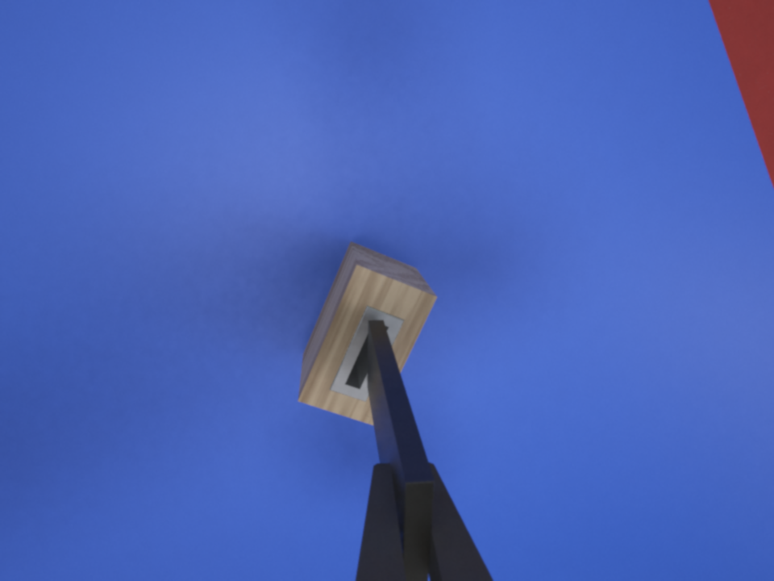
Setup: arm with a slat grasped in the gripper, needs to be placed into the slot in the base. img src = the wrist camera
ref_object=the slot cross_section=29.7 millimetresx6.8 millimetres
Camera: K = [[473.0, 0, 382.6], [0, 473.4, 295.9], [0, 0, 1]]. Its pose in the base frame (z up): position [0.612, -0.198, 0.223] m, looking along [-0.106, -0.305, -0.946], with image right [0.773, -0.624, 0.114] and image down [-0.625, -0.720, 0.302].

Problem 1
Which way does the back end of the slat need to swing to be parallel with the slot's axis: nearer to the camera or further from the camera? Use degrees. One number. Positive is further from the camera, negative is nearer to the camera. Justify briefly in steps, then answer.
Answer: Leading end at [375, 354]
50 mm back along its center line: [391, 425]
If it were straight, that would be at [391, 424]
The difference has a component of 0.6 px further from the camera
At about 2.91 px/mm, that's 0.6 / 2.91 = 0.2 mm
Its back end leans asin(0.2 / 50) = 0° that way
Final answer: 0
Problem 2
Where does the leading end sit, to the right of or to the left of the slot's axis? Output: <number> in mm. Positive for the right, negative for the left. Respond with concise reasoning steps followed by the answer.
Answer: Leading end at [375, 354], slot at [366, 356]
Gap along the axis ≈ 3.7 mm
Pushed straight in, it lands at [374, 350]
Its miss has a component of 8.8 px to the right
Scale that way ≈ 2.48 px/mm
Offset = 8.8 / 2.48 = 3.5 mm
Final answer: 3.5
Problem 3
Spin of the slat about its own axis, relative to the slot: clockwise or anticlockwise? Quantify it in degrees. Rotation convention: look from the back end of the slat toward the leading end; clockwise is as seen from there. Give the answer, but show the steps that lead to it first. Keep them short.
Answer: Across its leading end, its midline runs from [367, 354] to [382, 353]
Matched to the slot, that would run from [368, 351] to [382, 356]
So it's rolled about 23° anticlockwise
Final answer: Anticlockwise, 23°
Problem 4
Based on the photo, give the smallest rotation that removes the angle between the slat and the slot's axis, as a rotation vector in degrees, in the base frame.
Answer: [0, 0, 0]
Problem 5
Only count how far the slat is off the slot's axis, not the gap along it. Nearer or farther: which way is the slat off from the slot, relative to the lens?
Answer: Nearer
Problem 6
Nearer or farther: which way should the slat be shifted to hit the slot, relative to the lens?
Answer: Farther
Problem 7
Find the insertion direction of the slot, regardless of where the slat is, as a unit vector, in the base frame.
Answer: [0.00, 0.00, -1.00]
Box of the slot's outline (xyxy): [344, 321, 388, 389]
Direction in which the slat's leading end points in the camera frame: [-0.11, -0.31, 0.95]
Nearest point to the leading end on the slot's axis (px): [367, 360]
